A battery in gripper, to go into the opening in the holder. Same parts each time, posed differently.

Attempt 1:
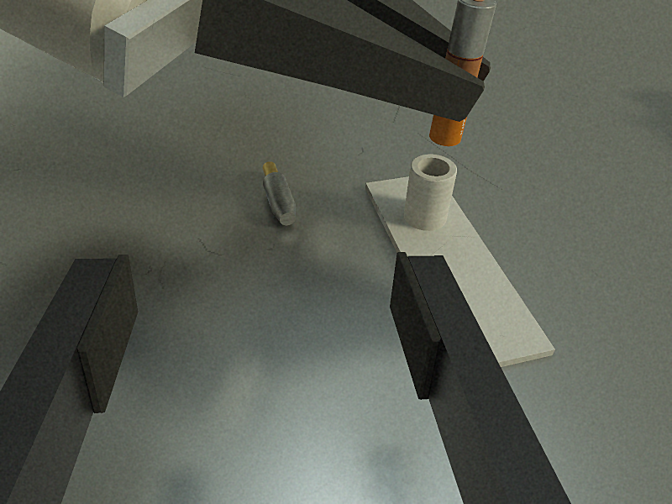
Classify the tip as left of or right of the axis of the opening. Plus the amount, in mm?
1.9 mm right
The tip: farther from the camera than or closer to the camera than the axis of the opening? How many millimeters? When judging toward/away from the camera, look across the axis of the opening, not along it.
0.2 mm closer
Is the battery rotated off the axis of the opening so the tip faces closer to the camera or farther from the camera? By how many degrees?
1° closer
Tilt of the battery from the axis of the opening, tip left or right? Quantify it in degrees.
2° left
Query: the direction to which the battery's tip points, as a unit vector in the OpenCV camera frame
[-0.06, 0.72, 0.70]

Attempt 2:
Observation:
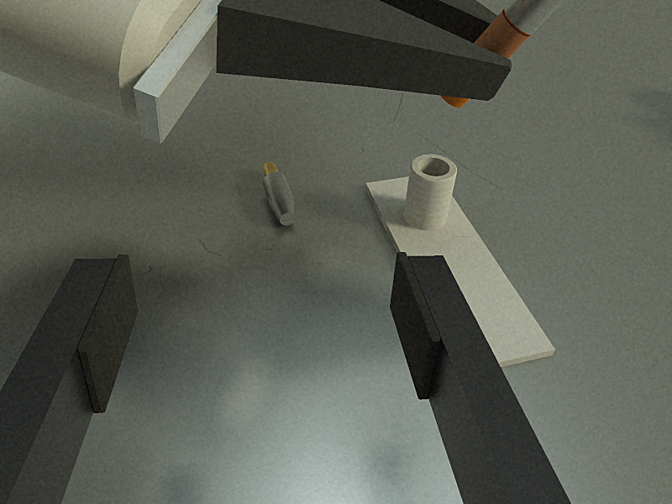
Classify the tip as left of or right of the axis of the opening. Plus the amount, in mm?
1.0 mm right
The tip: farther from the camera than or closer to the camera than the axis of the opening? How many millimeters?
2.8 mm farther
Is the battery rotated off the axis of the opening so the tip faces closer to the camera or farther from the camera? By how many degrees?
3° farther
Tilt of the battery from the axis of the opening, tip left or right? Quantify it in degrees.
30° left
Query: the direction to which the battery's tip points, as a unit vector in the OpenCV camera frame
[-0.50, 0.50, 0.71]

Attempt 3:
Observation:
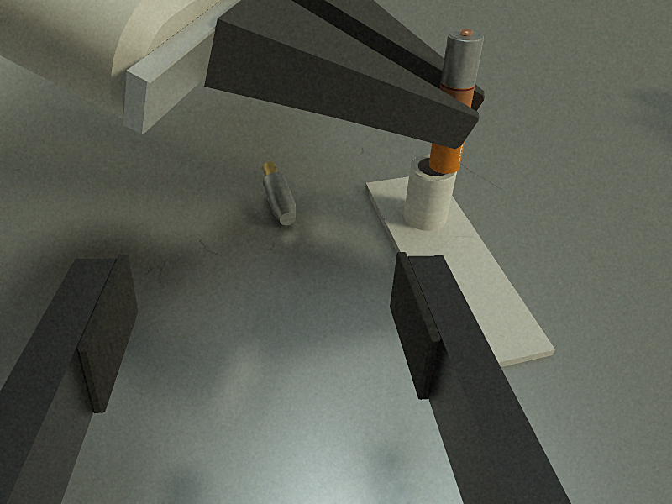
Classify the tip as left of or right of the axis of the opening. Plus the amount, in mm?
3.4 mm right
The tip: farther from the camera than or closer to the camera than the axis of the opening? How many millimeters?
0.0 mm
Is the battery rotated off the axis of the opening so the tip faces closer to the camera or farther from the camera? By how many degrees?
6° closer
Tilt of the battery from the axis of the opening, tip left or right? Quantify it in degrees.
1° right
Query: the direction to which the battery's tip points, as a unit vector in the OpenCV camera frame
[-0.02, 0.79, 0.62]
